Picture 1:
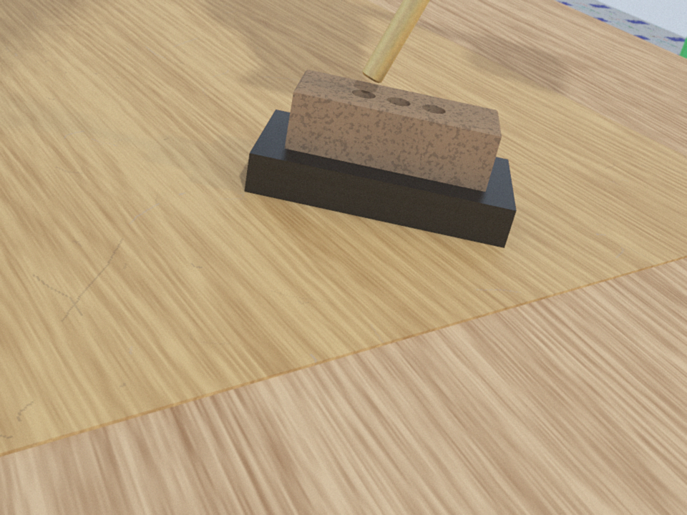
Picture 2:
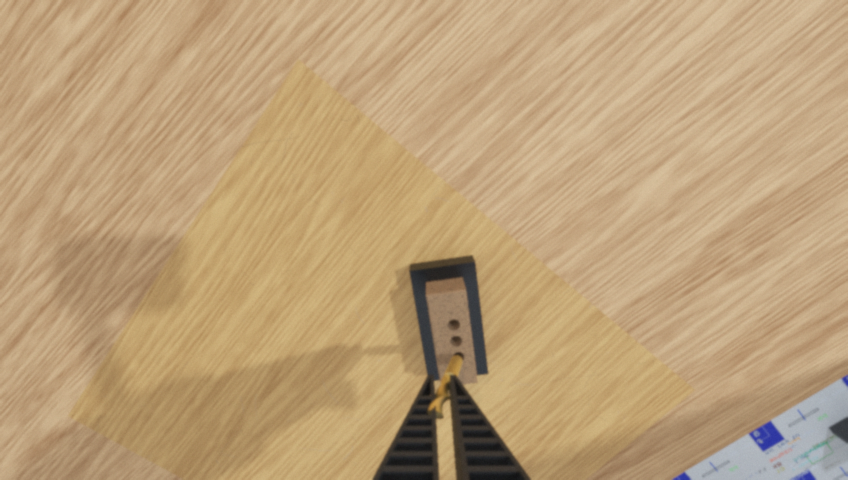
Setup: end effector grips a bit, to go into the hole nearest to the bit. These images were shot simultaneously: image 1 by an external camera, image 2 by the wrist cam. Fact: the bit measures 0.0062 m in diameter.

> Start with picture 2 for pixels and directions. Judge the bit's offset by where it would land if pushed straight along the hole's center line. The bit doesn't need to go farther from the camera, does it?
Yes, it does.
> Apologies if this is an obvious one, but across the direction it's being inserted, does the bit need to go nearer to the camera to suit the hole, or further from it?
further
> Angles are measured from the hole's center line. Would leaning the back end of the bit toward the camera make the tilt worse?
Yes
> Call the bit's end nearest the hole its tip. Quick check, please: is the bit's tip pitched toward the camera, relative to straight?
No
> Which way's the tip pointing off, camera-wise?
Away from the camera.
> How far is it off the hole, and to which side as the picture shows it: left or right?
1.2 mm to the left
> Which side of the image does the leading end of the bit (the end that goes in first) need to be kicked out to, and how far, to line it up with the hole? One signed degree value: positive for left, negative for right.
10°
